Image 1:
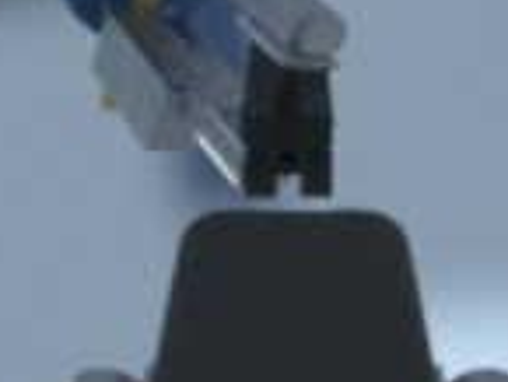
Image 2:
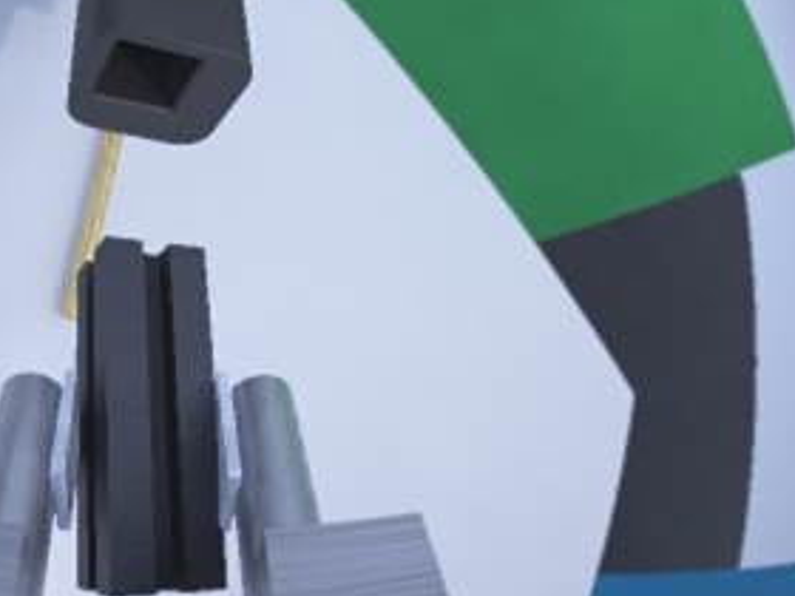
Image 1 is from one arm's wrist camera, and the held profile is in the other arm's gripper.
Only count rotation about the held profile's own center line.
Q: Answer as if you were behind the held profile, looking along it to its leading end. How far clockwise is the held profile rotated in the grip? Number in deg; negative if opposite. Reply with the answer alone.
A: 20
